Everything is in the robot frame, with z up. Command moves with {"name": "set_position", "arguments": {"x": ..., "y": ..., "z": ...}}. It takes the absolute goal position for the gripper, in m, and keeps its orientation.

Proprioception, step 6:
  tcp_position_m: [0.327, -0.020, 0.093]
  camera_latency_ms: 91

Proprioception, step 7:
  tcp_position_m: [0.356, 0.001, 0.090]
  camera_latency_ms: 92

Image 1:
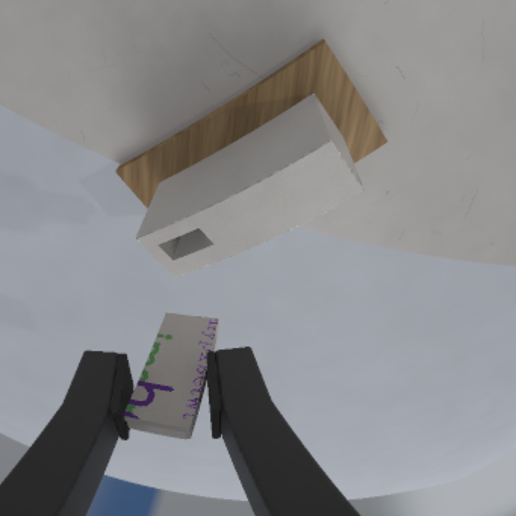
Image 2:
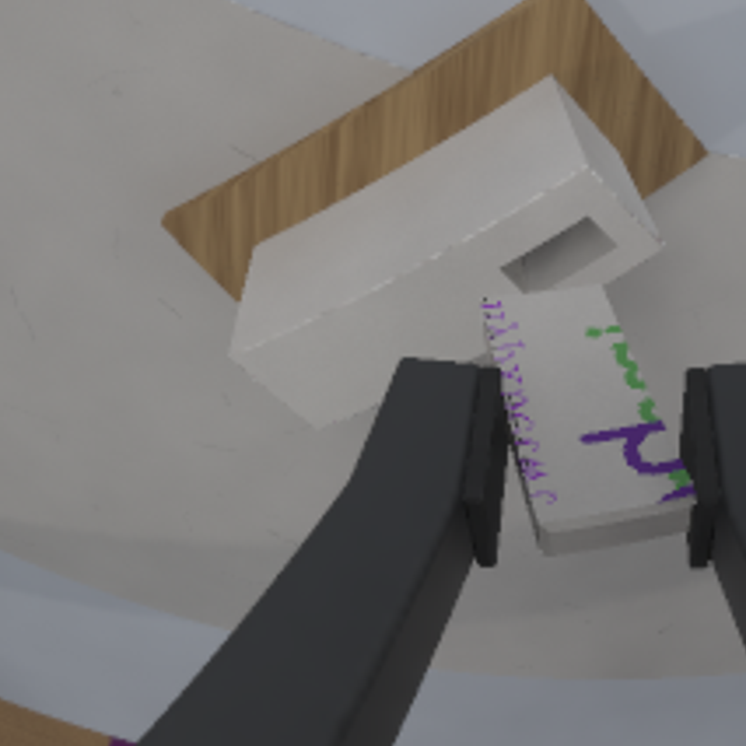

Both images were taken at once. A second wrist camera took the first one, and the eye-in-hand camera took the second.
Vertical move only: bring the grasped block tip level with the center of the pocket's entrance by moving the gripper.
{"name": "set_position", "arguments": {"x": 0.356, "y": 0.001, "z": 0.064}}

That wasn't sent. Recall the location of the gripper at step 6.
[0.327, -0.020, 0.093]
